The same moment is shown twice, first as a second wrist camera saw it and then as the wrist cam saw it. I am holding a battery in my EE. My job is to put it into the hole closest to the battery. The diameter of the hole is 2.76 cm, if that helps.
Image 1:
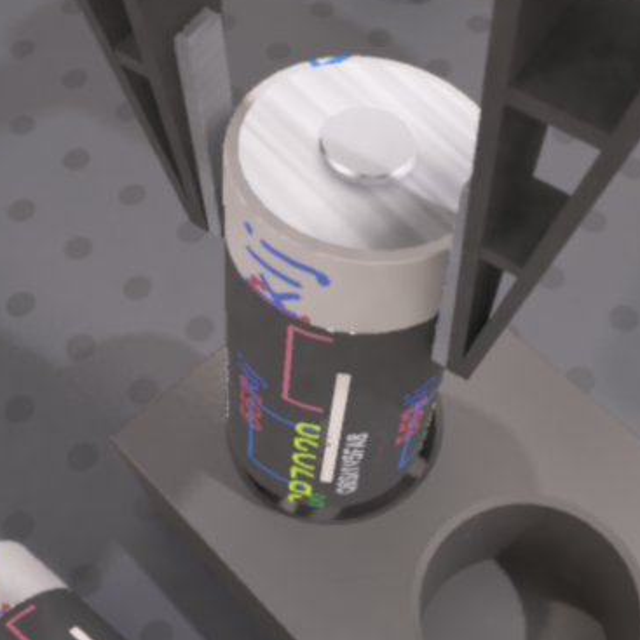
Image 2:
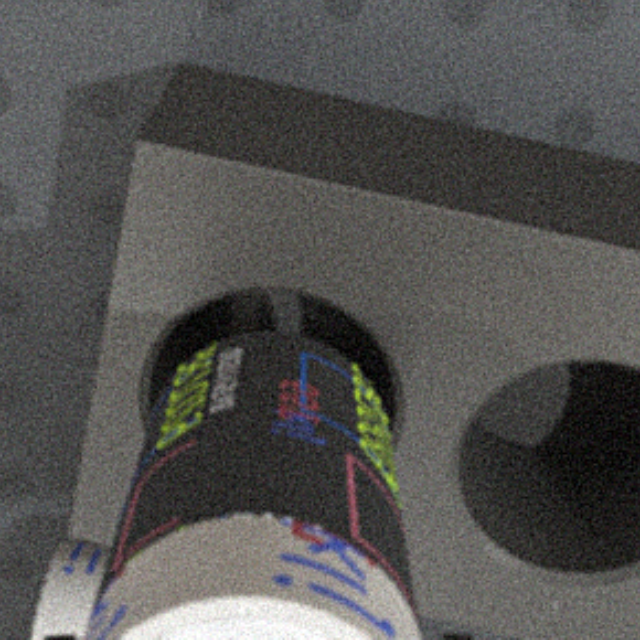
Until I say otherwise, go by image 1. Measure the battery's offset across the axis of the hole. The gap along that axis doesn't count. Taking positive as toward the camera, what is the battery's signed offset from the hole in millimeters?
+1 mm

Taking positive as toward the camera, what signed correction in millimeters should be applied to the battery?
-1 mm

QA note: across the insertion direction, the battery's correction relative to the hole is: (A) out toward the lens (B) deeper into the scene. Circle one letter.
B

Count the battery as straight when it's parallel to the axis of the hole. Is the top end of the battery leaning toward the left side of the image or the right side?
Right side

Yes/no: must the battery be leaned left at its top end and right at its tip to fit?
yes

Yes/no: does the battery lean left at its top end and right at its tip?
no

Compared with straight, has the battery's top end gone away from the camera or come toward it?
Away

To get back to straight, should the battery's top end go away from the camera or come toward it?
Toward

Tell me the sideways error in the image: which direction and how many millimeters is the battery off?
Left, 1 mm

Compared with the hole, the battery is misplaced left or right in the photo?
Left

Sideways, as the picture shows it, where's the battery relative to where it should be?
Too far left
